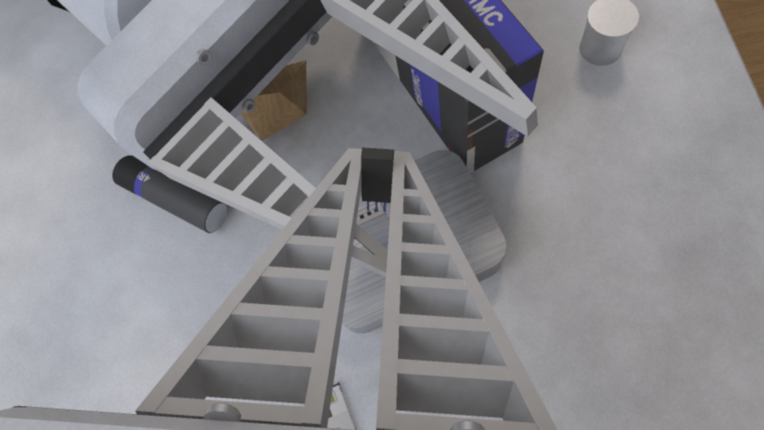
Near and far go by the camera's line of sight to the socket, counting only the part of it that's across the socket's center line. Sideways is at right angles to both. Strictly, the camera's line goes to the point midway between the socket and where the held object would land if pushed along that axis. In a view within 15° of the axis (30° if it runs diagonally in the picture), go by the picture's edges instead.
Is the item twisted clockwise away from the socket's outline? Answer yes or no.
Yes
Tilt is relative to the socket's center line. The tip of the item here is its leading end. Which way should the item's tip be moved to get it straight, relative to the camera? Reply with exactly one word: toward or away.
away
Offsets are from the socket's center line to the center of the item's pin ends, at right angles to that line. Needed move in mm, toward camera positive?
-3.7 mm
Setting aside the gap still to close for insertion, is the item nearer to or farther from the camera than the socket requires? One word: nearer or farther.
nearer
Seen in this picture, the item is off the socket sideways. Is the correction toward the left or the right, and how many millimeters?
Toward the left, 2.5 mm
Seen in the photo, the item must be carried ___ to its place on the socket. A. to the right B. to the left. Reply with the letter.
B
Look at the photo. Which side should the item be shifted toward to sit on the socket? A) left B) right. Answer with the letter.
A
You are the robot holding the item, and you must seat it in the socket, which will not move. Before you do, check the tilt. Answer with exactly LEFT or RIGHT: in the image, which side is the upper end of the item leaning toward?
RIGHT
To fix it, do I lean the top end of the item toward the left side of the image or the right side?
Left side
